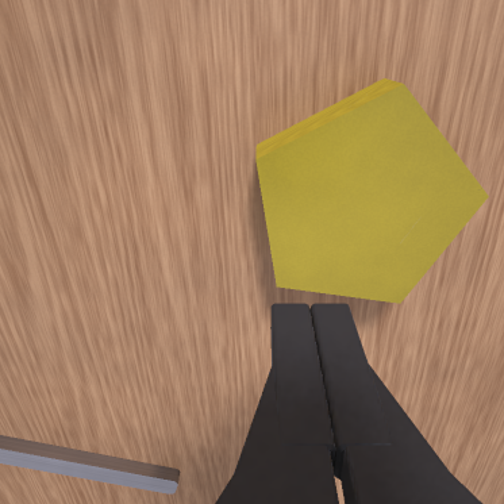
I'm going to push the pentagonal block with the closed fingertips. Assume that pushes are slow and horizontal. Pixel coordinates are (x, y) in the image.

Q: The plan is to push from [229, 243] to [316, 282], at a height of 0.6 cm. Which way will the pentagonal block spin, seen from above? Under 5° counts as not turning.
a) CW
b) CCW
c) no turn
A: b

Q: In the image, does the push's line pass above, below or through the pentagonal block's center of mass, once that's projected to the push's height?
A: Below it

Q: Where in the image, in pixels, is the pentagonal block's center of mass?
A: [357, 203]
